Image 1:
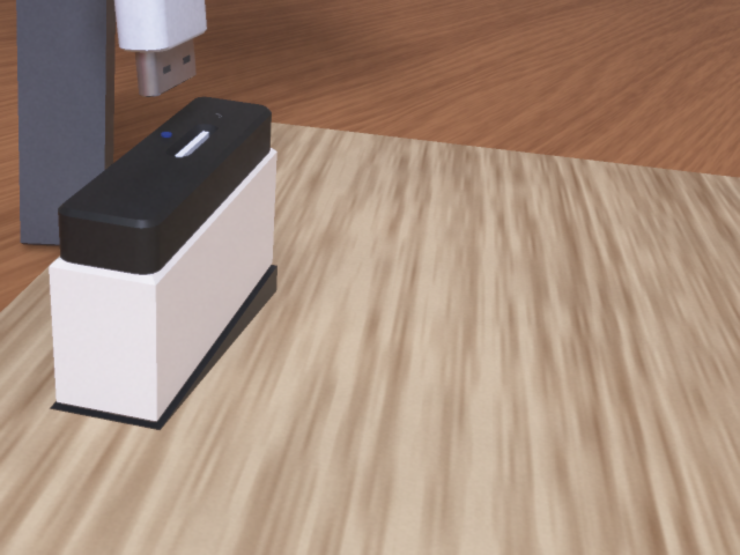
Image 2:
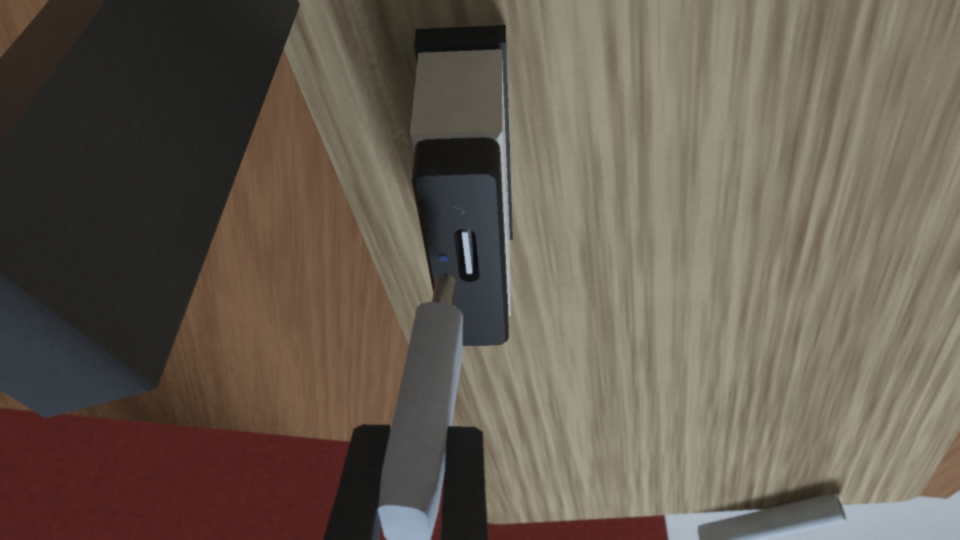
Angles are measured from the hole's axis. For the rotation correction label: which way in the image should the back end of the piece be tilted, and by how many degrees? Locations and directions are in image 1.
Right, 5°
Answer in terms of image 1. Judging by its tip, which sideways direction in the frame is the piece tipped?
Right
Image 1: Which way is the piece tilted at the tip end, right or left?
Right
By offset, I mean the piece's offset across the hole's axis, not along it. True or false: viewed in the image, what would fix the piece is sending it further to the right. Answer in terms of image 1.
True
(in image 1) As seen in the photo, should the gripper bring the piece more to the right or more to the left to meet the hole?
It should bring it more to the right.
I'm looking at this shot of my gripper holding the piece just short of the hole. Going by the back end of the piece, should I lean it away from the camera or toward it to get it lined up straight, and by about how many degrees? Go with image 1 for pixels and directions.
Toward the camera, 4°
